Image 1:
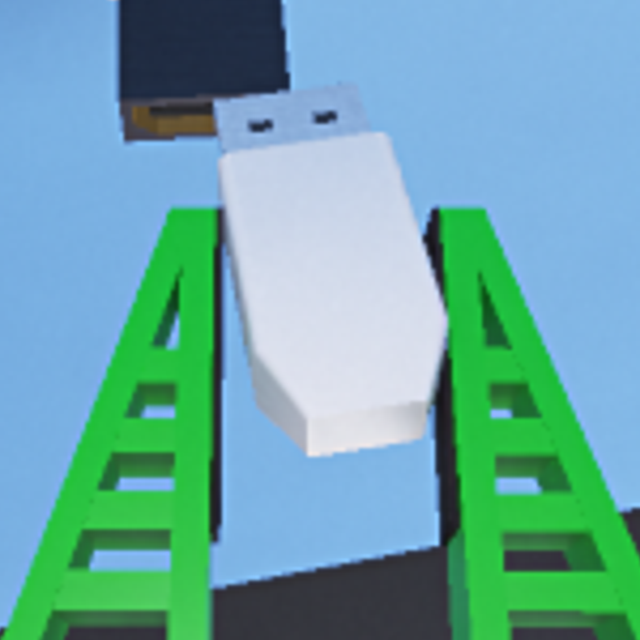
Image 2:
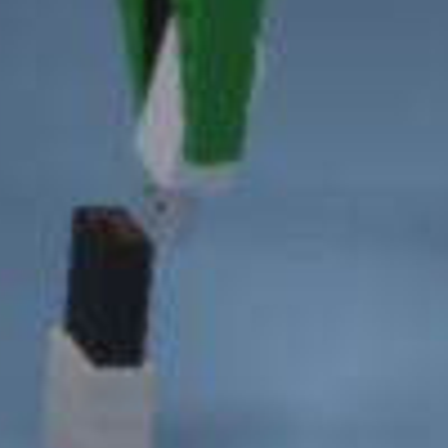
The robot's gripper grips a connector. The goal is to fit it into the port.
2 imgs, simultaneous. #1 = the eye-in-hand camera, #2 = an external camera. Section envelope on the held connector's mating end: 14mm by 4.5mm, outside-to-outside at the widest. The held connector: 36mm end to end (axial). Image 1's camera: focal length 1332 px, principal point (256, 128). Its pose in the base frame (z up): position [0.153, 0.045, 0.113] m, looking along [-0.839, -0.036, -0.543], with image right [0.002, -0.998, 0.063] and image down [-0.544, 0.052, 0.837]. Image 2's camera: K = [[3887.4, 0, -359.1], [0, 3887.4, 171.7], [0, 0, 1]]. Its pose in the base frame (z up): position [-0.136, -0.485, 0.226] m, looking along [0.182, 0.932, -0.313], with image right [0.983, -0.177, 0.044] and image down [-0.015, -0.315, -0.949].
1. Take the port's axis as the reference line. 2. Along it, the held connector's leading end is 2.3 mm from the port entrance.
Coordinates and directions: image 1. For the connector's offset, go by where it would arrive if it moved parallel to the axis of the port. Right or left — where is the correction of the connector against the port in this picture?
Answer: Left

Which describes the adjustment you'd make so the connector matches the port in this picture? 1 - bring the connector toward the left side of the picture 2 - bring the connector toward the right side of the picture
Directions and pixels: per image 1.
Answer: 1

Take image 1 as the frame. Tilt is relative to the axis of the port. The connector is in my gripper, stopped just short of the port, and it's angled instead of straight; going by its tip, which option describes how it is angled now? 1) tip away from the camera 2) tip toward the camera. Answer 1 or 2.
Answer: 1

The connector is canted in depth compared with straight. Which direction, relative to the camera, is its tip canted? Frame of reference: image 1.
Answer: Away from the camera

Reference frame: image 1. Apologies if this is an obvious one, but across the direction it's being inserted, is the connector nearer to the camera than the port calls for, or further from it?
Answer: nearer

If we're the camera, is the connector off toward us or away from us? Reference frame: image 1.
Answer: toward us
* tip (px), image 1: (284, 105)
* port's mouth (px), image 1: (205, 117)
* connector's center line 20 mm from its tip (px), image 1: (326, 269)
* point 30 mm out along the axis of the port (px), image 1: (220, 398)
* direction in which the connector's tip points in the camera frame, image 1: [-0.17, -0.73, 0.67]
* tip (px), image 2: (161, 226)
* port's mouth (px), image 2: (113, 224)
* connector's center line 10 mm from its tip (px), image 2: (179, 166)
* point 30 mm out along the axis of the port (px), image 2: (130, 33)
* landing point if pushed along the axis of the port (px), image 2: (159, 241)
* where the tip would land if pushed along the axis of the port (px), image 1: (283, 86)

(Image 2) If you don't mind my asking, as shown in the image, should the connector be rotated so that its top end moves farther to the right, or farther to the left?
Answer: Its top end should move 10.8° farther to the left.

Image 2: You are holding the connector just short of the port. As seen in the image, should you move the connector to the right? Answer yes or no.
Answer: No

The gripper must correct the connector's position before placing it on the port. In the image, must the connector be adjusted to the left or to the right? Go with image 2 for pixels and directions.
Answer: To the left
